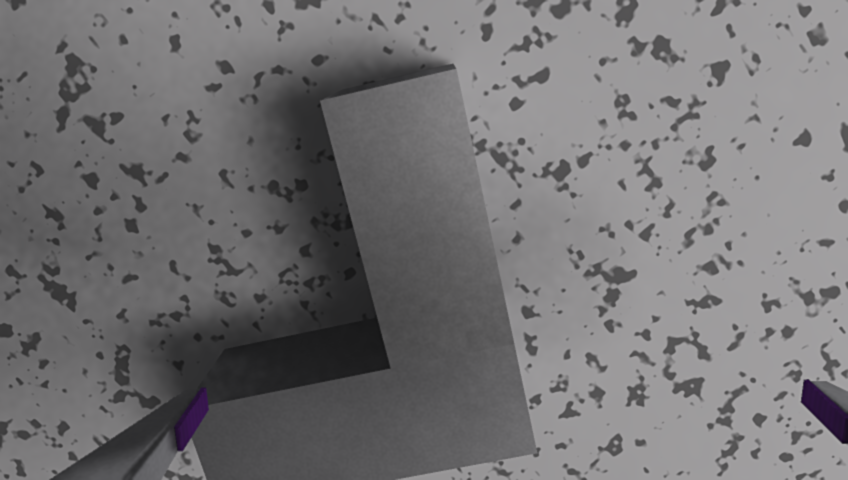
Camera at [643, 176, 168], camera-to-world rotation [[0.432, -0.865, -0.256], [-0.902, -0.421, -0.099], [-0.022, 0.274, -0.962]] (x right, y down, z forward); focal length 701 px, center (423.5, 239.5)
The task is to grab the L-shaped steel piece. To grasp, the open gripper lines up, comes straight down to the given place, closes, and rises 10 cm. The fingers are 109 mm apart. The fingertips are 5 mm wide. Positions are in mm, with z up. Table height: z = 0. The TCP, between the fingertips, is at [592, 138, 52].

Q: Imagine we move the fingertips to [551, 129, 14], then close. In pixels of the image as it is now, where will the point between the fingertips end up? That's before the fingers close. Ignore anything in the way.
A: [447, 466]

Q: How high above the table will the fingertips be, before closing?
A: 14 mm

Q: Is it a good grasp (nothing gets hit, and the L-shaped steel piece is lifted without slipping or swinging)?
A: No.
